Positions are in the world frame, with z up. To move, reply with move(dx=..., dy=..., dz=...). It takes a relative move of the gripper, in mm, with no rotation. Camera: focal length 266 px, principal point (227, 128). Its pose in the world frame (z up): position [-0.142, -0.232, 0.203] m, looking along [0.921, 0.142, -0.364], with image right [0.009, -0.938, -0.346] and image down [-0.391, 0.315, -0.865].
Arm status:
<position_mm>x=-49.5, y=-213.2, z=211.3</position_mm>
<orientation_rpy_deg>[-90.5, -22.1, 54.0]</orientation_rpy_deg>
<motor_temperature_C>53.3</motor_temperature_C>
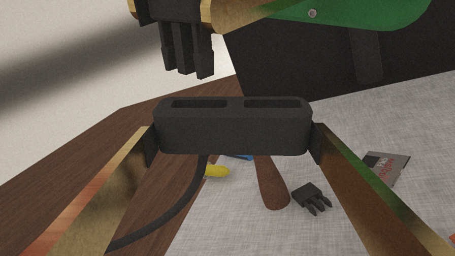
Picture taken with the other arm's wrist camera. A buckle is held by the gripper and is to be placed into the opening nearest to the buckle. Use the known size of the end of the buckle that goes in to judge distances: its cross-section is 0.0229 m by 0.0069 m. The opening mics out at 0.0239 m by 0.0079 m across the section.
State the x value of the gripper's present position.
-49.5

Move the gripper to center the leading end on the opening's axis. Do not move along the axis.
move(dx=6.0, dy=-2.1, dz=0.1)
